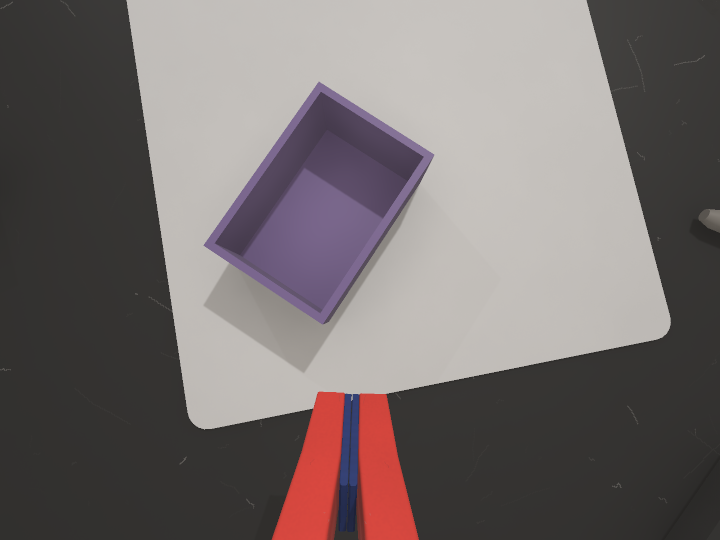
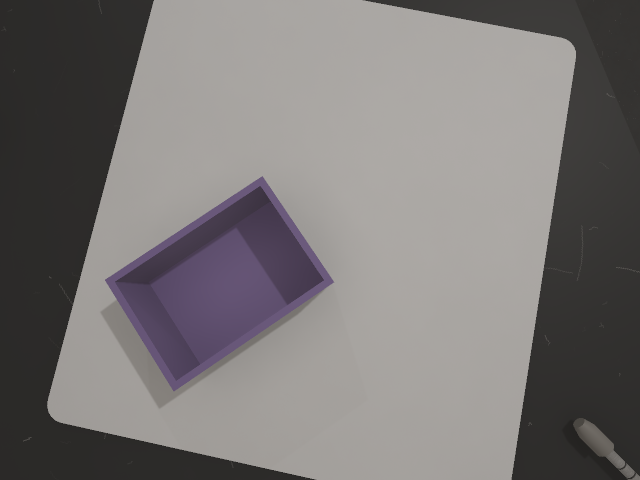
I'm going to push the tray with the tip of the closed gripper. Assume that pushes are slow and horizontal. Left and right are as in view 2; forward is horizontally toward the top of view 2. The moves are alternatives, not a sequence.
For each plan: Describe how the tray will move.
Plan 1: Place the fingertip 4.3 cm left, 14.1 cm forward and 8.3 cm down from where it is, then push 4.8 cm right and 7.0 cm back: It slides, and turns counterclockwise by about 50° (seen from above).
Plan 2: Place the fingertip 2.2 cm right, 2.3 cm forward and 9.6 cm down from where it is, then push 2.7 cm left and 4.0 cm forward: It slides, and turns clockwise by about 30° (seen from above).
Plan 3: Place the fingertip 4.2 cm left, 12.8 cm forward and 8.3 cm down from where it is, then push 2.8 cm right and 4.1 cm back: It slides, and turns counterclockwise by about 30° (seen from above).
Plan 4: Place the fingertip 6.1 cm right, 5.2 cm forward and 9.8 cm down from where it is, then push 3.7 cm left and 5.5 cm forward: It slides, and turns counterclockwise by about 25° (seen from above).
